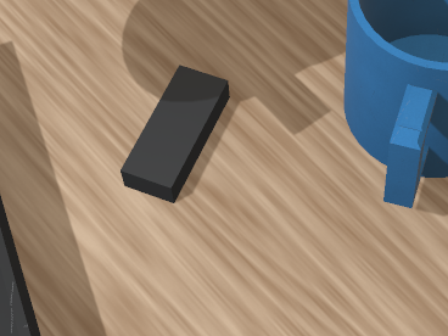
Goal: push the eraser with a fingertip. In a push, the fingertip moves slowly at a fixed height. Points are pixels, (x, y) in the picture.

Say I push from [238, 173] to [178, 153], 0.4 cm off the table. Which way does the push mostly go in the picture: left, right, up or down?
left

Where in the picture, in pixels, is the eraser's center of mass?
[176, 132]

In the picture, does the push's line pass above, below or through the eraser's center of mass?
Below it

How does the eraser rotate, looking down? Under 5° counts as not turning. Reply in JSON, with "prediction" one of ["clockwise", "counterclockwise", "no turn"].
{"prediction": "clockwise"}
